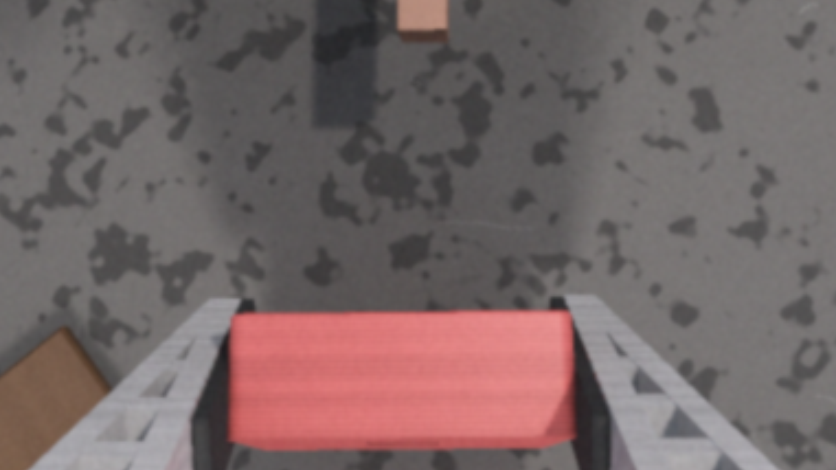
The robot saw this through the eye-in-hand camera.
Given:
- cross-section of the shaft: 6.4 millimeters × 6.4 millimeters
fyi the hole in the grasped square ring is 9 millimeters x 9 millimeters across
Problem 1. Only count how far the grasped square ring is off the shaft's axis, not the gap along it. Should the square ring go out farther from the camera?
No
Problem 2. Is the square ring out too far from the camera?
Yes
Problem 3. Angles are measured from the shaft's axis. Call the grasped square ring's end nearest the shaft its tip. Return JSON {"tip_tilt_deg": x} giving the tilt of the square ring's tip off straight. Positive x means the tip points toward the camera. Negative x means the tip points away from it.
{"tip_tilt_deg": -4}
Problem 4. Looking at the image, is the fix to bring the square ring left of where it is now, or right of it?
The fix is to bring it right.
